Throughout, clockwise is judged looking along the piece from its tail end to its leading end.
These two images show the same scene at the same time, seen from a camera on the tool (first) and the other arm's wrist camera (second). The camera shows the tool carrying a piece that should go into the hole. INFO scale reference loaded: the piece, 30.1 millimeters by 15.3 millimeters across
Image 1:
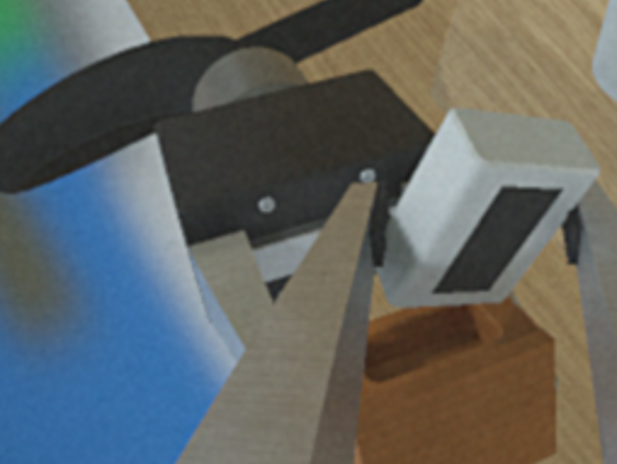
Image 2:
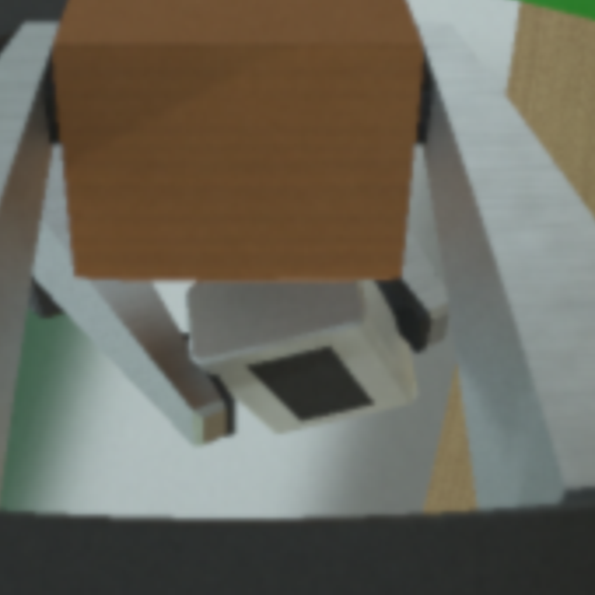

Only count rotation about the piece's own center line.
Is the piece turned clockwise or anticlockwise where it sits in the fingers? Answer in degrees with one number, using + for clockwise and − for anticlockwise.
-24
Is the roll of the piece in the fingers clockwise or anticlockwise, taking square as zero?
Anticlockwise
